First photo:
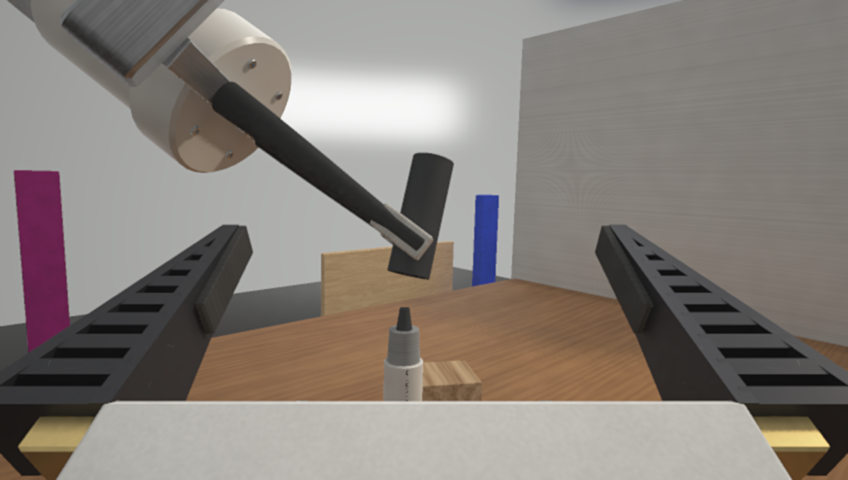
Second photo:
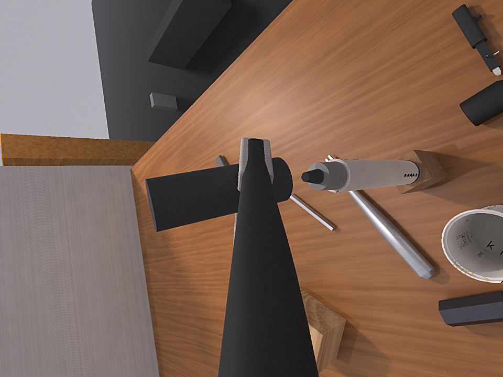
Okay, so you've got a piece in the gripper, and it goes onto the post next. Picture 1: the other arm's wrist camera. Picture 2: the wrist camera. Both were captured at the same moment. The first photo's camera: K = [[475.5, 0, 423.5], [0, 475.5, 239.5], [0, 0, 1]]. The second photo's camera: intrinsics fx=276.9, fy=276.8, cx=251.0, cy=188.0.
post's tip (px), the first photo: [404, 308]
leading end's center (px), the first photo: [408, 275]
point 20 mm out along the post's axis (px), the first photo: [405, 266]
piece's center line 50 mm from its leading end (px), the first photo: [430, 173]
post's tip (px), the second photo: [305, 177]
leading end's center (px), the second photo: [280, 179]
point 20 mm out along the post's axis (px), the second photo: [276, 178]
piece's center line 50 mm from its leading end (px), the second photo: [169, 201]
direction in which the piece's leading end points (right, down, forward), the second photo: [0.90, -0.19, 0.39]
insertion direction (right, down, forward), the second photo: [0.76, -0.06, 0.65]
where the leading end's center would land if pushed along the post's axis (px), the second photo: [302, 178]
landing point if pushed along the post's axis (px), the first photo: [407, 307]

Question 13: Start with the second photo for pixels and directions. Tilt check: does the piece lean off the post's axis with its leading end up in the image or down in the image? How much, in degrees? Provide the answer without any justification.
up, 7.7°

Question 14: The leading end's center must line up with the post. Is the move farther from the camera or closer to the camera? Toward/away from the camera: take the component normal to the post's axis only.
closer

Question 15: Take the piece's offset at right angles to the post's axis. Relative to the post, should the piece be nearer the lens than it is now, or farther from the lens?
Nearer

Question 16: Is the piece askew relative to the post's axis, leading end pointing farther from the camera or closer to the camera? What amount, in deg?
closer, 16.7°

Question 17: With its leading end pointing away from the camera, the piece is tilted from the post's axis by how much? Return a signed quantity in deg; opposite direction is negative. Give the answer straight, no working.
-16.7

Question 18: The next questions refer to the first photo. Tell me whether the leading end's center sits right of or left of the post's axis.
right

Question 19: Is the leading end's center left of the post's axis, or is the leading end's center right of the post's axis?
right
